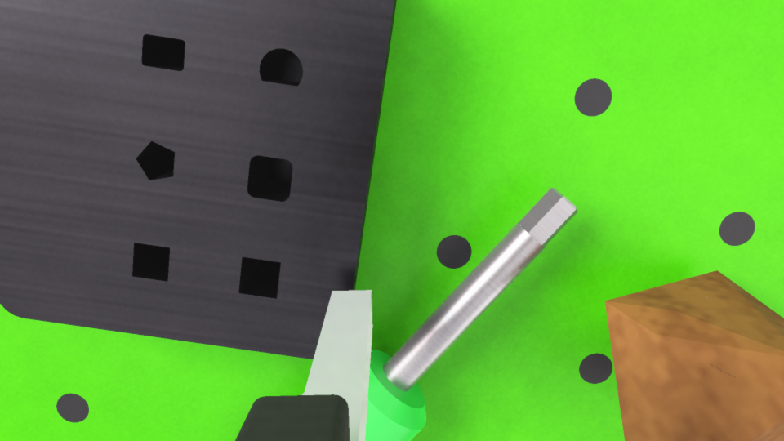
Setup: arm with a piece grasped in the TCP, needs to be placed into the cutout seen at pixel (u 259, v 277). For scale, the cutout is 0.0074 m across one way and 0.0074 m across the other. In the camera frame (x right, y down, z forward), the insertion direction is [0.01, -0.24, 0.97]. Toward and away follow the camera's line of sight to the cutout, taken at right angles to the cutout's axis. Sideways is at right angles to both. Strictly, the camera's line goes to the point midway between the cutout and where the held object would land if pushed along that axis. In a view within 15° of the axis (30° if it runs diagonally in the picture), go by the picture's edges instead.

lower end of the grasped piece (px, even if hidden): (352, 308)
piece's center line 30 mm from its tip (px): (339, 389)
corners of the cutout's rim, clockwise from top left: (242, 256), (280, 262), (276, 298), (238, 293)
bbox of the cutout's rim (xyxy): [238, 256, 280, 298]
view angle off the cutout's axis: 23 deg
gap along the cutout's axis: 6.3 mm
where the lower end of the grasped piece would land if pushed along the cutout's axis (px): (355, 295)

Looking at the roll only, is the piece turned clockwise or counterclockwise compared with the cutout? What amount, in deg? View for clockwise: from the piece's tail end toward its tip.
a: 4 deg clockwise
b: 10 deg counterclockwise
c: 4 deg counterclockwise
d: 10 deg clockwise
b

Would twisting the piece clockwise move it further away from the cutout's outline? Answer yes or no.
No
